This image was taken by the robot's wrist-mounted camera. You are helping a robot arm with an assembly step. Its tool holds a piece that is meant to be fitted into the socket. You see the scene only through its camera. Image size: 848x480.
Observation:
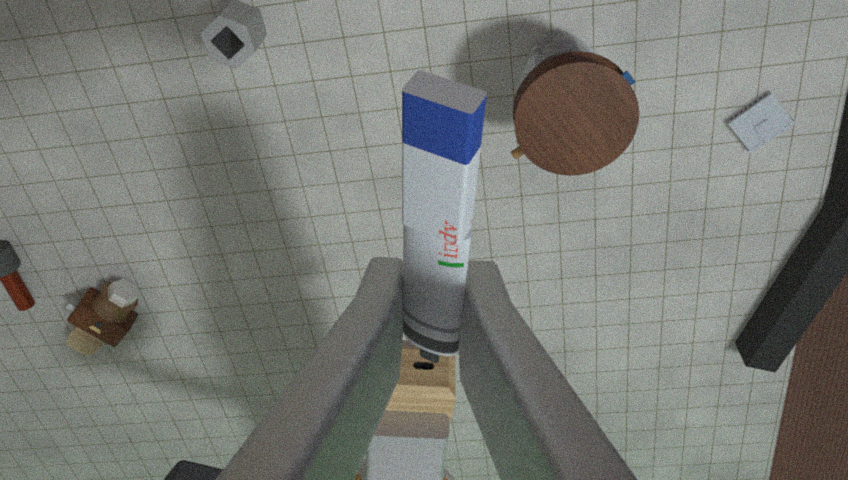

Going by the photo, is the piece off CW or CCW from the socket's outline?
It's off 24.9° CW.

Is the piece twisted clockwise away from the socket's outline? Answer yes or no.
Yes

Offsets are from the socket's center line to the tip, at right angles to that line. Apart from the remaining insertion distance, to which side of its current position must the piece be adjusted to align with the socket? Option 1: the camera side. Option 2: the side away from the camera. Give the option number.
2

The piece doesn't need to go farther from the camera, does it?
Yes, it does.

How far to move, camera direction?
11.8 mm away from the camera.

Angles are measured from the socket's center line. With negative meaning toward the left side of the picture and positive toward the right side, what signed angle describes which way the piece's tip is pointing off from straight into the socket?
+2.0°

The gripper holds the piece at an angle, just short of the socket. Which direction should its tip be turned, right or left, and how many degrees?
Left, 2.0 degrees

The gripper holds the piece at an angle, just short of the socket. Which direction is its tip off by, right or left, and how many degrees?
Right, 2.0 degrees

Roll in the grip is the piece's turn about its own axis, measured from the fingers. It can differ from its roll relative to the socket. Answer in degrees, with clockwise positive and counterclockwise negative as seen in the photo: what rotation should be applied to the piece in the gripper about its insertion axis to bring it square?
-24.9°

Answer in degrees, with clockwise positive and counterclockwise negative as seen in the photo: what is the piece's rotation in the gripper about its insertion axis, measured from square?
+24.9°
